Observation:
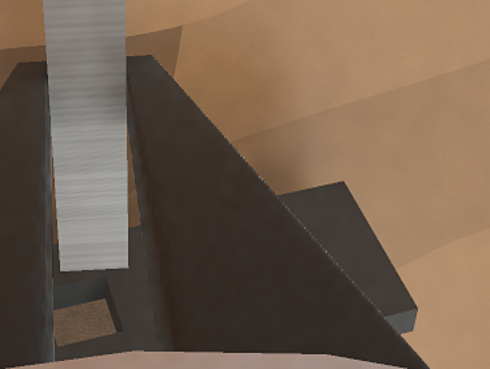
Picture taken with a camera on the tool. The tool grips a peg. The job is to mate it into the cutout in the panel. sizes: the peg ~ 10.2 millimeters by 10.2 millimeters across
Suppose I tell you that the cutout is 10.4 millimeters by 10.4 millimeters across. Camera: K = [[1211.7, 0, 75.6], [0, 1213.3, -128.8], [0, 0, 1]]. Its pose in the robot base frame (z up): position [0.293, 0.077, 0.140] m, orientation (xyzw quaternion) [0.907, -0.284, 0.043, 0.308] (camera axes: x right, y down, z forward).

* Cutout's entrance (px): (82, 310)
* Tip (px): (92, 242)
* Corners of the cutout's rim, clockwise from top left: (41, 290), (105, 276), (123, 331), (57, 346)
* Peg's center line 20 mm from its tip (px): (89, 153)
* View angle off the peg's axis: 38°
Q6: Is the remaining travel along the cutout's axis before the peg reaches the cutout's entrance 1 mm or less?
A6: No
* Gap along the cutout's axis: 10.6 mm
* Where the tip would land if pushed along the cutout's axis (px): (93, 287)
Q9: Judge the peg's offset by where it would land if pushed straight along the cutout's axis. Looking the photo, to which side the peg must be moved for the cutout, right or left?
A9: Left
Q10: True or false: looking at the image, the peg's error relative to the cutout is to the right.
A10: True
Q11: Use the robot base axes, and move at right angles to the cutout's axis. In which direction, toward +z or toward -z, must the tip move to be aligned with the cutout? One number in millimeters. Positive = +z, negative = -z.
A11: 3.6
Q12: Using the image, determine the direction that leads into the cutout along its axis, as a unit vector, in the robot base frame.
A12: [-0.49, -0.87, 0.00]
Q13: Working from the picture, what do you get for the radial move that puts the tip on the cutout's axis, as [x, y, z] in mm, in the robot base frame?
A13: [-2.4, 1.4, 3.6]
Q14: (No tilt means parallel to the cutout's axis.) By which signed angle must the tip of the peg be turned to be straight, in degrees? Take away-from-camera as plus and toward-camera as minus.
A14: -2°
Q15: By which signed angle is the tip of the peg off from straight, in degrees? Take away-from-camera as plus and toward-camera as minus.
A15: +2°
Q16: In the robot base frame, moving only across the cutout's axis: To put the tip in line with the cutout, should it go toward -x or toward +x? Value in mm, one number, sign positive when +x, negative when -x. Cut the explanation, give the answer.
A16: -2.4
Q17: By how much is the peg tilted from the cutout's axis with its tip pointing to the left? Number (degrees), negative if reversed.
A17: -1
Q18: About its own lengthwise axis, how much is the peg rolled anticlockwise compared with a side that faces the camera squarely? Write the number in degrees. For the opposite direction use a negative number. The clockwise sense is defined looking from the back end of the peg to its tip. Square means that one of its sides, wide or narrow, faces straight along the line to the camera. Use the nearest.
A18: 1
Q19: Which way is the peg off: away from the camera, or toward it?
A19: away
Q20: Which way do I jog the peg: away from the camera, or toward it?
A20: toward
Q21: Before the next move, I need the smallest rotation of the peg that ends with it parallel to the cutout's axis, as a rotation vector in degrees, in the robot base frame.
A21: [-1, 1, -2]
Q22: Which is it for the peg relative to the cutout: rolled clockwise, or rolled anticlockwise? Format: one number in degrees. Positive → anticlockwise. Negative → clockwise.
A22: -12
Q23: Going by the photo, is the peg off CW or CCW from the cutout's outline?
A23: It's off 12° CW.
